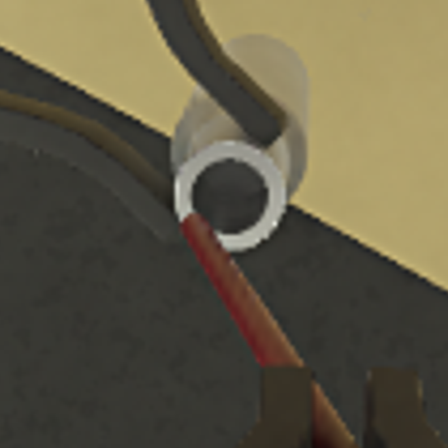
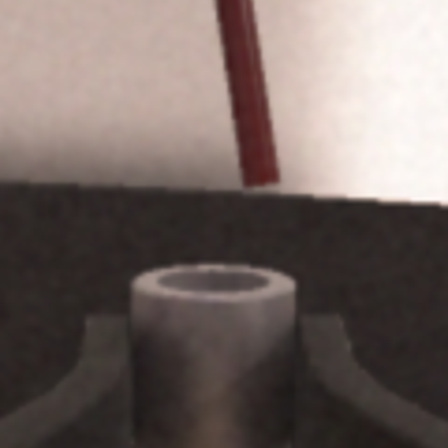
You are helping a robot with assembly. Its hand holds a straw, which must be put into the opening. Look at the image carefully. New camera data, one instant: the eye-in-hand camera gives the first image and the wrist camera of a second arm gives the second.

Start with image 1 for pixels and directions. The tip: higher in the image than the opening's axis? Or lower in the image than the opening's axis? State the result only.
lower
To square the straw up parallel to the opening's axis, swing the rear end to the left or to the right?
left
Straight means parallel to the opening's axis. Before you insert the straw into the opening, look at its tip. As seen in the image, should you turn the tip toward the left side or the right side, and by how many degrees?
The right side, 12 degrees
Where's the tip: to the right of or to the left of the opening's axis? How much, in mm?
5.5 mm left
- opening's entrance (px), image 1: x=229, y=196
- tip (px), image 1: x=194, y=226
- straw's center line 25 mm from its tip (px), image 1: x=215, y=260
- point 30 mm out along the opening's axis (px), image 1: x=220, y=237
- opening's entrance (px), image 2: x=213, y=280
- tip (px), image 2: x=262, y=186
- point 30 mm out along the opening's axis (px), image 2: x=215, y=31
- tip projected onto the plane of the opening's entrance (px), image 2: x=260, y=284
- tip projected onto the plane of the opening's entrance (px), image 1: x=198, y=210
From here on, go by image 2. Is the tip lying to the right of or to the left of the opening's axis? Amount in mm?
5.6 mm right
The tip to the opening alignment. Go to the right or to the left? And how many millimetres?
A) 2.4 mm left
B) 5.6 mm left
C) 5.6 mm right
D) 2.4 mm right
B
